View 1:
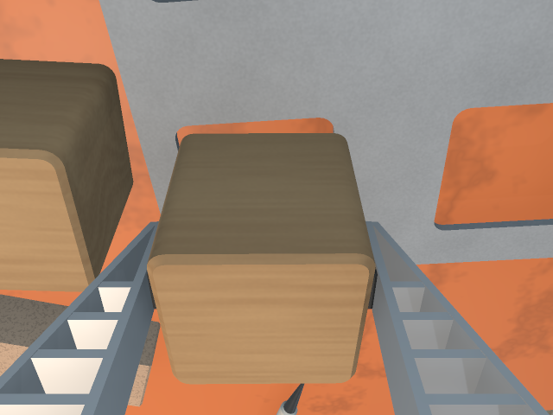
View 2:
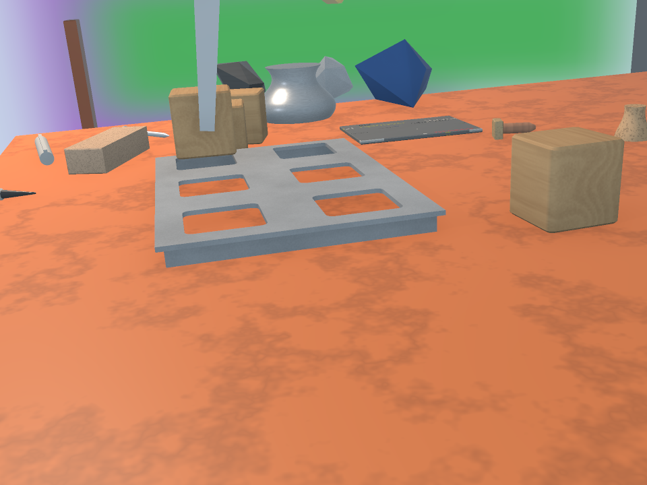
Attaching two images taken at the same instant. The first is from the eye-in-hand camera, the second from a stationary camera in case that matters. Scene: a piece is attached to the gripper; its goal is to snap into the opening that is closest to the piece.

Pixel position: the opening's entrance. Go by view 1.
(260, 186)

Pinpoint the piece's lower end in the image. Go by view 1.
(265, 197)

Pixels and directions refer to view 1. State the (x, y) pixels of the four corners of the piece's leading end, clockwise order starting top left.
(185, 135), (342, 134), (331, 248), (200, 248)

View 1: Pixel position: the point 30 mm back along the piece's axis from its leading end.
(263, 290)

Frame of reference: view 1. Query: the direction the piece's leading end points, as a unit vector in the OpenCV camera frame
[-0.01, -0.64, 0.77]

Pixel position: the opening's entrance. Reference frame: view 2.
(205, 160)

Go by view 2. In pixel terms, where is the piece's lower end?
(206, 151)

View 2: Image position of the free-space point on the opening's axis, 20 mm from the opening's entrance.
(202, 130)

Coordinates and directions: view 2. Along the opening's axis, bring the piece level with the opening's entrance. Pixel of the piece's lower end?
(208, 161)

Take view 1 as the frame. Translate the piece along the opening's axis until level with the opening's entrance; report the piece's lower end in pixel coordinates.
(265, 181)

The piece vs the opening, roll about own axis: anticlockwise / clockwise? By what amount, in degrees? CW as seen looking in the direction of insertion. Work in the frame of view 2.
clockwise, 4°

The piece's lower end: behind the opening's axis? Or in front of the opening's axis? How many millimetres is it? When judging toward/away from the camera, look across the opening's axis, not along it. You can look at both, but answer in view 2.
in front, 1.5 mm

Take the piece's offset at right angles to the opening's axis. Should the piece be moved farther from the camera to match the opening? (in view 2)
Yes

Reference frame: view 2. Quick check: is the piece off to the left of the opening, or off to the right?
It's off to the right.

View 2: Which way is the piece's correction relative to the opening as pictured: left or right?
Left
